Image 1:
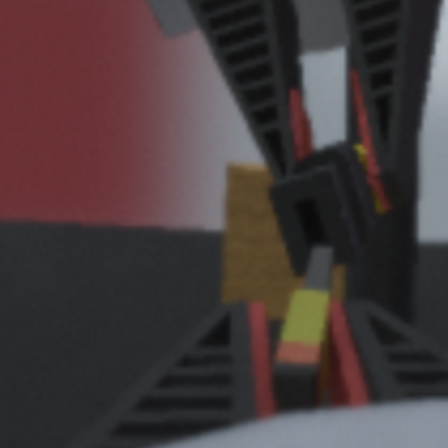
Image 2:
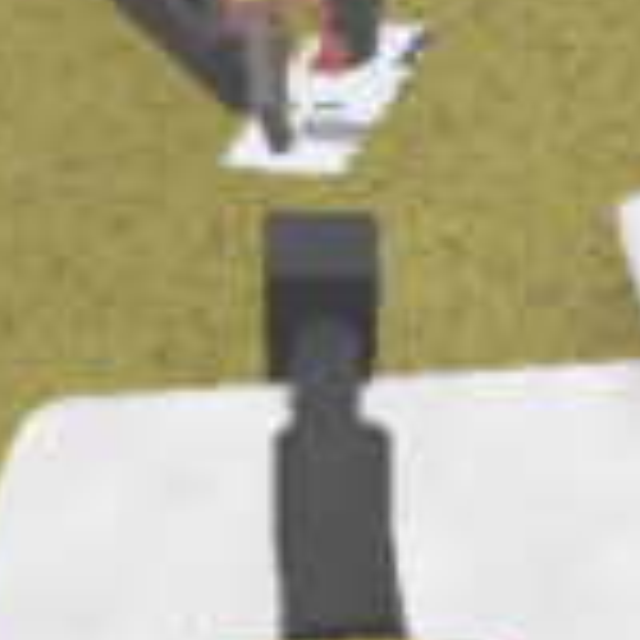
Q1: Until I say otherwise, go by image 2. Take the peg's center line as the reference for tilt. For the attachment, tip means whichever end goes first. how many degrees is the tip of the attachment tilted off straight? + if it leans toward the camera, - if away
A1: +8°
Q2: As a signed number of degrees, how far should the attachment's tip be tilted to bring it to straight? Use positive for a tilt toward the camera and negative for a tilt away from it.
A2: -8°
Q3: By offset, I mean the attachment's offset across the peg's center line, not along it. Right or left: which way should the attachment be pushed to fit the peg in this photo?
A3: It should be pushed to the left.
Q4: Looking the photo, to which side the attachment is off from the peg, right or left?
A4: Right
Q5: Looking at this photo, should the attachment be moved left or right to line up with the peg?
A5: It should be moved left.
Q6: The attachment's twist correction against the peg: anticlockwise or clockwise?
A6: The twist correction is anticlockwise.
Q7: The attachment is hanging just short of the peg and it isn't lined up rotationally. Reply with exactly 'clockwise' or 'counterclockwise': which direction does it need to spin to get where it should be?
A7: counterclockwise
